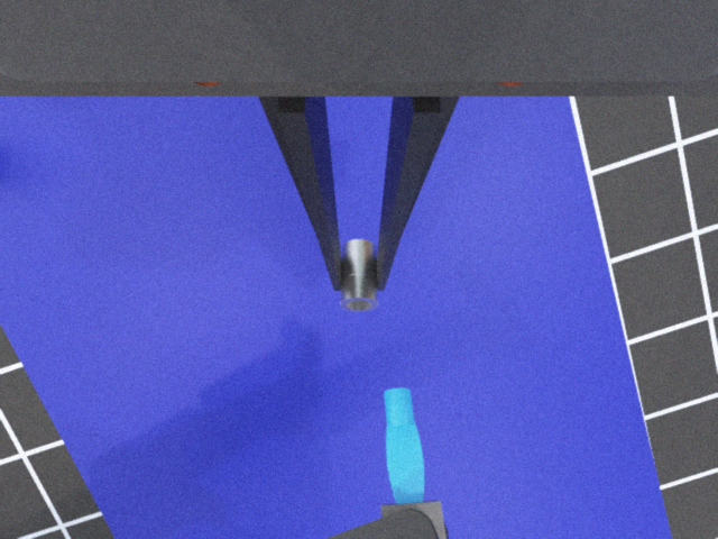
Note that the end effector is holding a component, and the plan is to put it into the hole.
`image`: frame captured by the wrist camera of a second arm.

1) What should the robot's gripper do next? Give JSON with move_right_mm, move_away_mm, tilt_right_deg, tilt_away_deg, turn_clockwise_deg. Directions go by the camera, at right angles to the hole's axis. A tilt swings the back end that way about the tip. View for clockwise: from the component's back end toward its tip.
{"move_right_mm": -12.2, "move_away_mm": -1.0, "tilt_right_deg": -4, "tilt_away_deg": 1, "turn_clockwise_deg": 0}
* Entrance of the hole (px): [359, 305]
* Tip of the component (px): [396, 390]
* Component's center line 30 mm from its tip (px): [409, 498]
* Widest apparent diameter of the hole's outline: 24 px
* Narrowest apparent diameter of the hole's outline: 10 px
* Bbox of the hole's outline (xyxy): [346, 300, 371, 309]
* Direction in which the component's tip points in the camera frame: [-0.07, -0.87, 0.49]
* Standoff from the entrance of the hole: 30 mm
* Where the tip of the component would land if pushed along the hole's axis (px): [393, 305]
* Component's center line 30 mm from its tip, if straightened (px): [401, 498]
